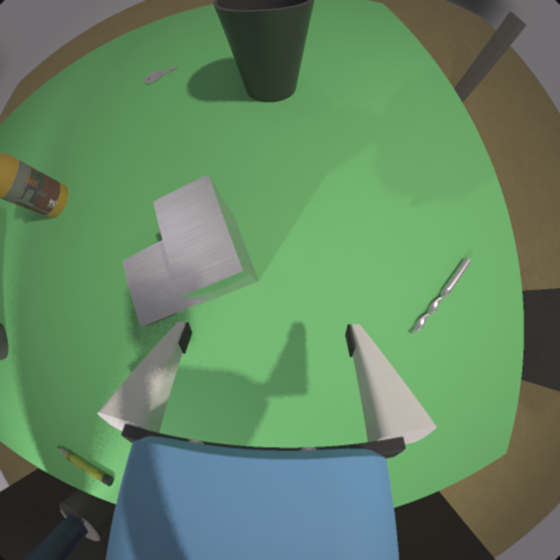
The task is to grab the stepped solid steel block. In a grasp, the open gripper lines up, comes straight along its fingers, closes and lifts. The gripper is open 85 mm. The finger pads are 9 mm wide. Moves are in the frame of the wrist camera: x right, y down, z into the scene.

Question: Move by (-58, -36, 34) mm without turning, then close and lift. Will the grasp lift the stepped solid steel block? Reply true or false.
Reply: false
